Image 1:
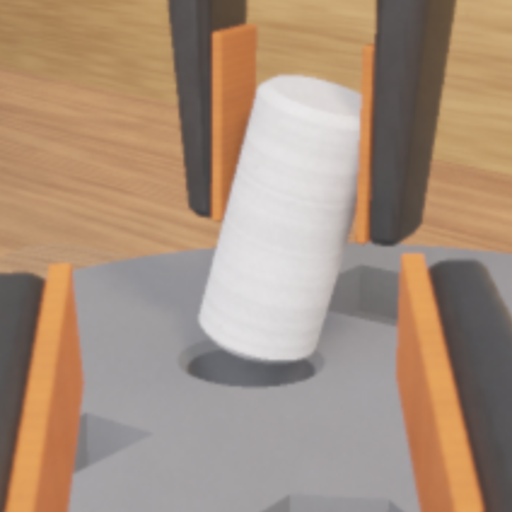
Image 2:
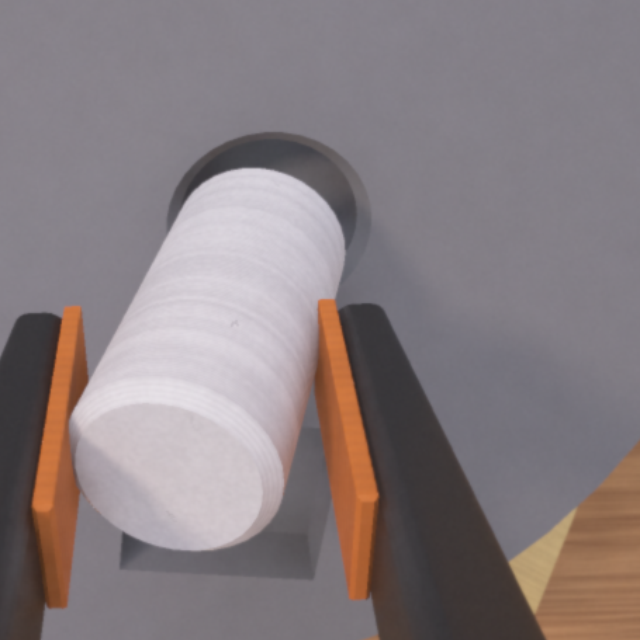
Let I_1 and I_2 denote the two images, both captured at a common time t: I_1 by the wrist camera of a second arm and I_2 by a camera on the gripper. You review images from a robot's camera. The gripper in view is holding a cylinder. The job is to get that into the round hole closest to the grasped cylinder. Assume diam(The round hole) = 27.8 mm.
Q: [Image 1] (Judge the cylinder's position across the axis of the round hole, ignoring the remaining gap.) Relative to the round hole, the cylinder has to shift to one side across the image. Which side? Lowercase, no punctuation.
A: left
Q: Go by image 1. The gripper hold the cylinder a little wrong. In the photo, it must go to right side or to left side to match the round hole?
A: Left side
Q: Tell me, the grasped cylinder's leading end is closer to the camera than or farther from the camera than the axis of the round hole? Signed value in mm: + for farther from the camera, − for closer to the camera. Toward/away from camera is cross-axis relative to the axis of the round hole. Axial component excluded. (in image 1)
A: -2
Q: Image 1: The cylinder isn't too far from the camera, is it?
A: No, it isn't.
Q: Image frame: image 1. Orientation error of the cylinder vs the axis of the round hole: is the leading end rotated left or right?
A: Left
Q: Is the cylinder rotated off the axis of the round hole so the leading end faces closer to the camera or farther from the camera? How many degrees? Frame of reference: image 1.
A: Farther, 7°
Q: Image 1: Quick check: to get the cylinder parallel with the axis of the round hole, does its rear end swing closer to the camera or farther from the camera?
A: Farther
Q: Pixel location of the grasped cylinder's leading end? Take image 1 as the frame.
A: [255, 338]
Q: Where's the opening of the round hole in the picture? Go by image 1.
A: [251, 360]
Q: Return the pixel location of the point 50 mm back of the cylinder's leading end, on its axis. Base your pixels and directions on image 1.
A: [317, 118]
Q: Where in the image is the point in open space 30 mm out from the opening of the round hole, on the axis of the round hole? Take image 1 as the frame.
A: [253, 225]
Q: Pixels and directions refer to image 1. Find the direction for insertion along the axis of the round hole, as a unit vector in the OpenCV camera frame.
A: [-0.02, 0.94, 0.33]
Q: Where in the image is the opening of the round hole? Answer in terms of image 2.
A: [268, 227]
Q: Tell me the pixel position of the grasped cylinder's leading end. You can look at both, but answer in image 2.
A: [261, 240]
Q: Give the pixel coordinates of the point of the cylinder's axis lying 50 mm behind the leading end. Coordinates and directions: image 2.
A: [178, 452]
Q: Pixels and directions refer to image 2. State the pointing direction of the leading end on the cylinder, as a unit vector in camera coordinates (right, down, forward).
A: [0.23, -0.57, 0.79]
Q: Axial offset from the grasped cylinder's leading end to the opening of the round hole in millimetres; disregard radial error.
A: 6 mm
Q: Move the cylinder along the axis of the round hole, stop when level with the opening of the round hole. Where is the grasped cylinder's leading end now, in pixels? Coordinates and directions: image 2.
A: [259, 222]
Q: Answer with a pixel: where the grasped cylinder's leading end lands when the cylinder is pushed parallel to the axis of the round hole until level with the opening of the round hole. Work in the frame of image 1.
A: [254, 362]
